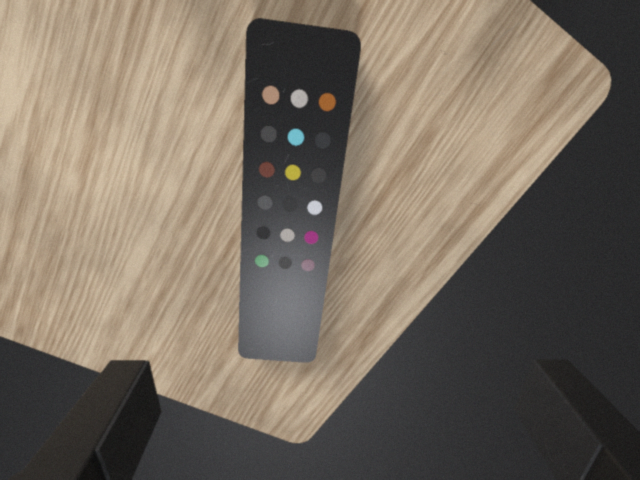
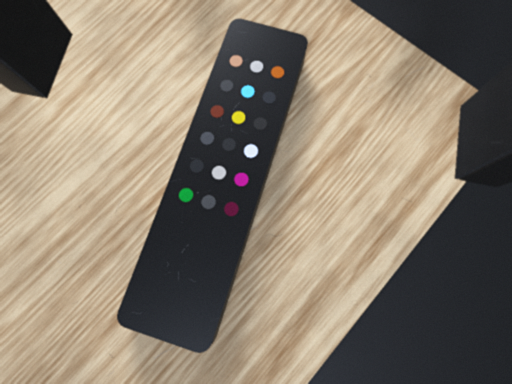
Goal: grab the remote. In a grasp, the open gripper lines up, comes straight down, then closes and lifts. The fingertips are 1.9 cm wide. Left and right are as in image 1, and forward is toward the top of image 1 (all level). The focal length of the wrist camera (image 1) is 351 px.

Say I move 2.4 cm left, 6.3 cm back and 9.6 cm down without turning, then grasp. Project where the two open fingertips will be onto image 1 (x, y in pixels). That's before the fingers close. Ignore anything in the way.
[200, 334] and [371, 334]

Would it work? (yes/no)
yes
